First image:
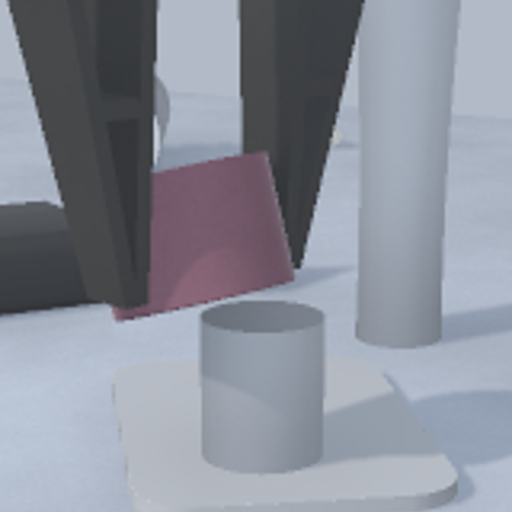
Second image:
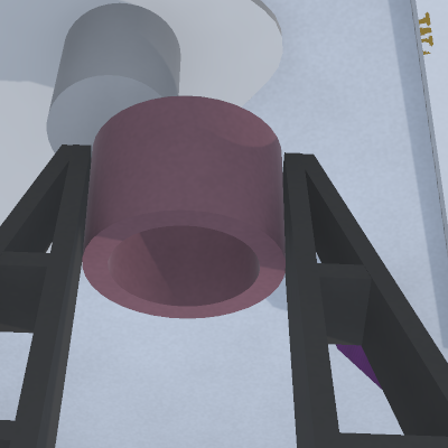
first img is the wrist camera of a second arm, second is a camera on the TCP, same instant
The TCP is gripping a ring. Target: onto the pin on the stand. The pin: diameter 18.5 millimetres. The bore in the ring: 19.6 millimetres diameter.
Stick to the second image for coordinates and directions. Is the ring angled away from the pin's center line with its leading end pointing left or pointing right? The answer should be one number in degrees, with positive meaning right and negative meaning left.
-1.5
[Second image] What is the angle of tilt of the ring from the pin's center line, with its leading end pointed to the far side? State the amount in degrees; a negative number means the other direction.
-17.9
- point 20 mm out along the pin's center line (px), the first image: (263, 180)
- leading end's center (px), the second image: (187, 155)
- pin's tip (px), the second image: (111, 131)
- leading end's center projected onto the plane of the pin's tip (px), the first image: (205, 328)
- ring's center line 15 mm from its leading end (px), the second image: (184, 246)
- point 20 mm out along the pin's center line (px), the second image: (99, 217)
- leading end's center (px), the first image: (205, 300)
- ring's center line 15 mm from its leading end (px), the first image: (181, 197)
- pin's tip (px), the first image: (262, 315)
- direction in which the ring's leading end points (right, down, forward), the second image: [0.02, -0.78, 0.63]
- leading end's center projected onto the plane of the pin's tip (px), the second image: (187, 138)
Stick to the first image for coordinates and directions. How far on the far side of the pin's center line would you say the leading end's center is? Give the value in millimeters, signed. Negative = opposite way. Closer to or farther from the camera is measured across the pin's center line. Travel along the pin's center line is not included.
-7.0
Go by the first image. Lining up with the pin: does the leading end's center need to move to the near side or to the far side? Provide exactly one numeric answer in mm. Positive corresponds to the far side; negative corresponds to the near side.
7.0
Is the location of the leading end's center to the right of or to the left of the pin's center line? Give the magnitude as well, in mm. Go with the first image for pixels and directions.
left, 8.2 mm
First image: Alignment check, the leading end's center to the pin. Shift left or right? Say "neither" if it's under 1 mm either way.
right
